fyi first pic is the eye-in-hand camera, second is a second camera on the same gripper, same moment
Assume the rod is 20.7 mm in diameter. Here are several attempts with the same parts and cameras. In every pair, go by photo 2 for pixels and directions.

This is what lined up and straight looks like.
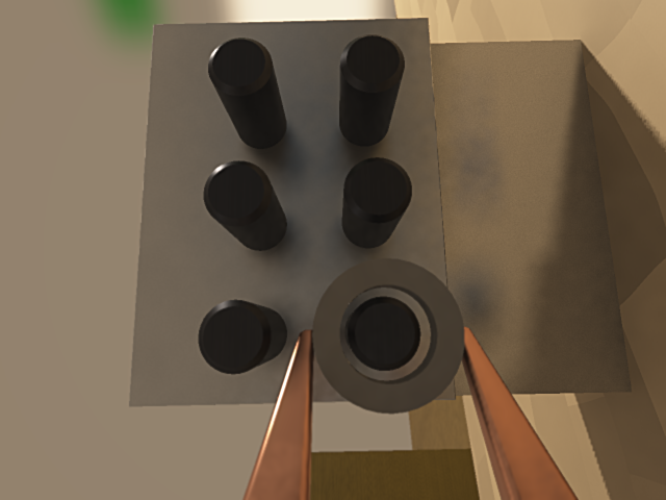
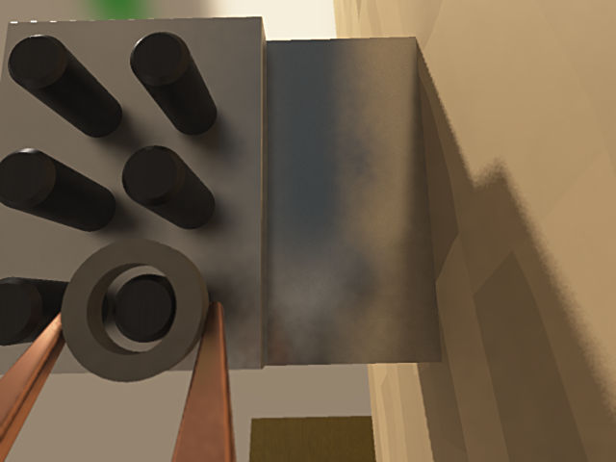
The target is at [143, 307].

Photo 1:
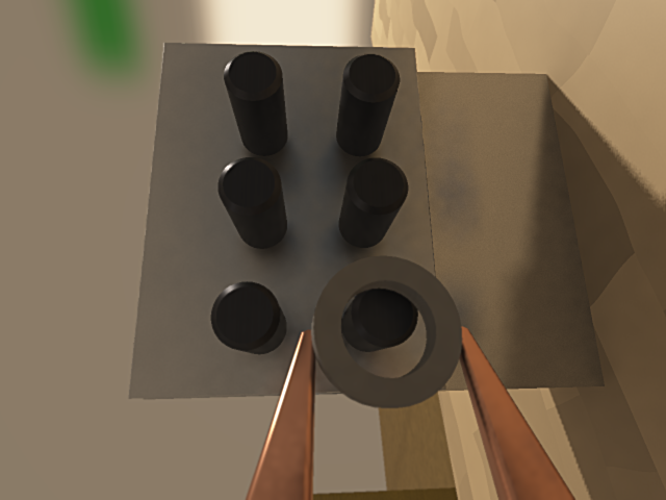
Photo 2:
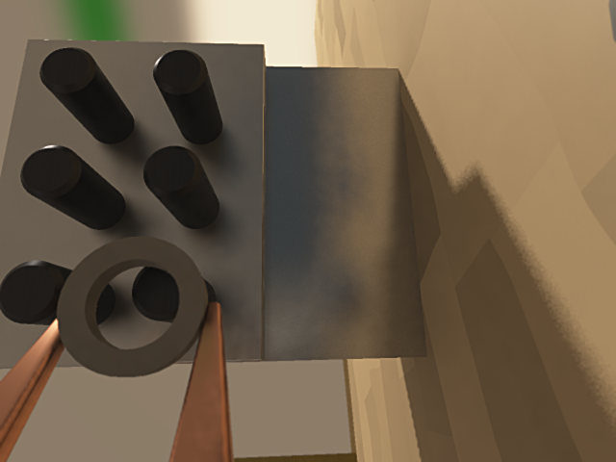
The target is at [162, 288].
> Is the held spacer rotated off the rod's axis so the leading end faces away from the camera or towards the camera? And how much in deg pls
2° away

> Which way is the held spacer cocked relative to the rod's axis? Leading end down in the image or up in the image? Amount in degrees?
6° down

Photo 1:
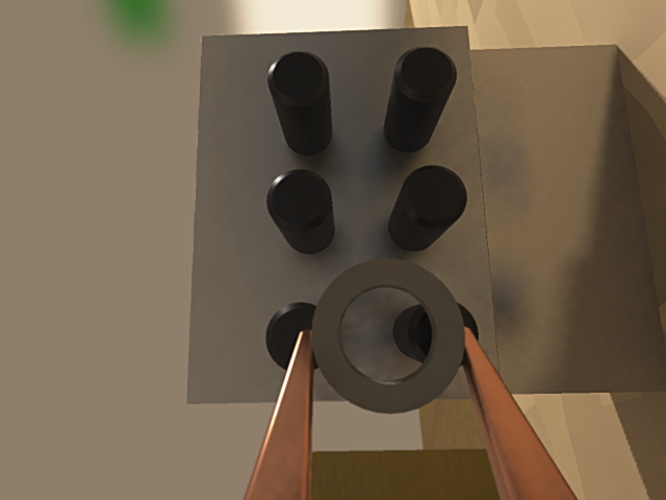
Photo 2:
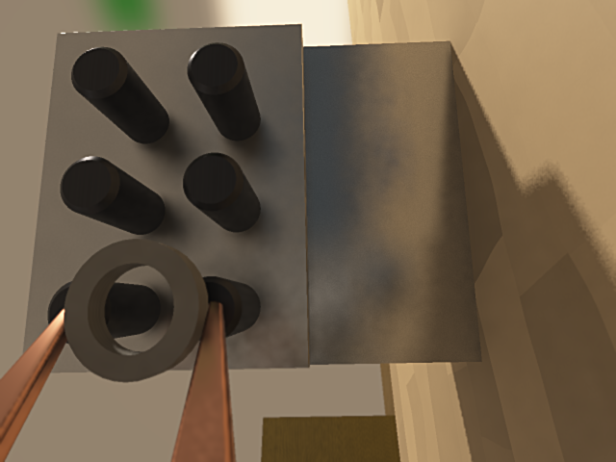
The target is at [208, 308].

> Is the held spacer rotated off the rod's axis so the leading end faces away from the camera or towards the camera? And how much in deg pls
4° towards

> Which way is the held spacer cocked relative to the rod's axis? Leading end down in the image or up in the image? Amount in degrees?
0°

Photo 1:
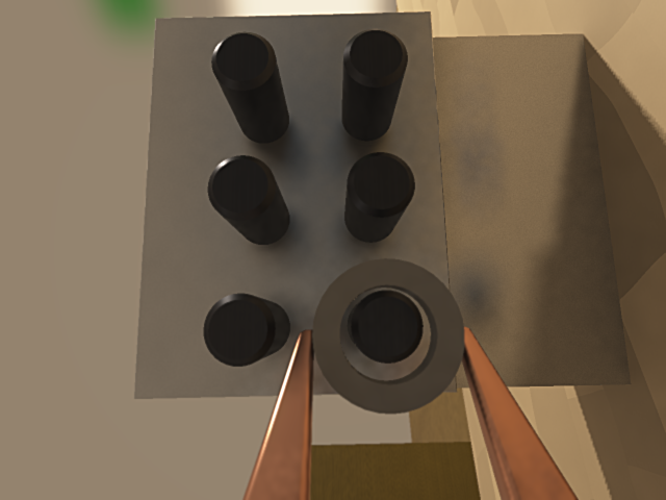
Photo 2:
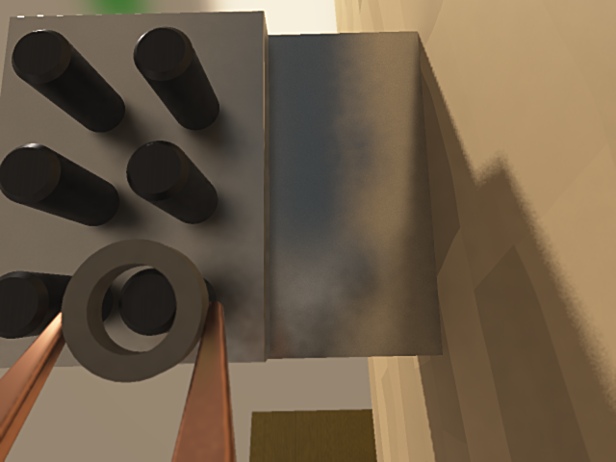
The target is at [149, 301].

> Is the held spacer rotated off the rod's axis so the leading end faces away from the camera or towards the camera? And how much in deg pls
0°

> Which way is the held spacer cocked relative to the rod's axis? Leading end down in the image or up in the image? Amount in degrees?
0°
